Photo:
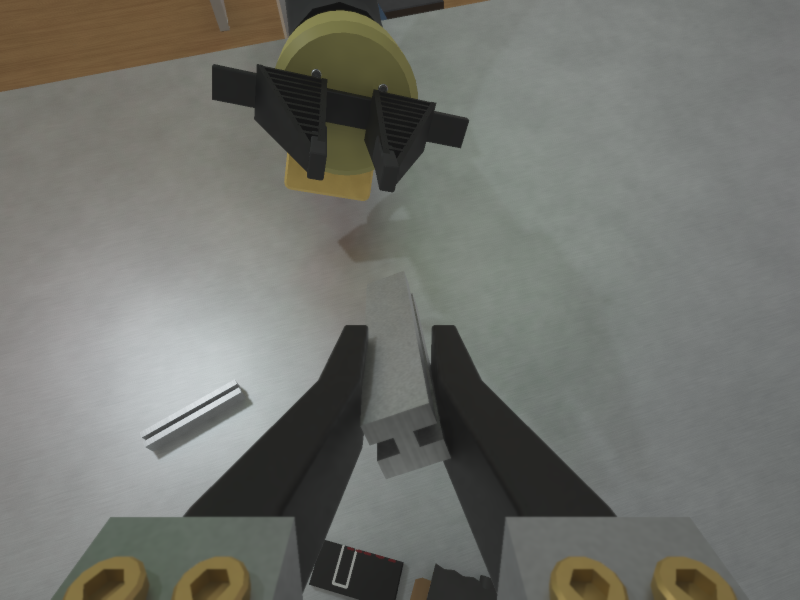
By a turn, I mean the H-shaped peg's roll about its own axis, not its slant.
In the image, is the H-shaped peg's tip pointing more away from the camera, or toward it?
Away

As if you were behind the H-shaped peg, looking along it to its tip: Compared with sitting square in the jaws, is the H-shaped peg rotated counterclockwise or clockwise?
Counterclockwise
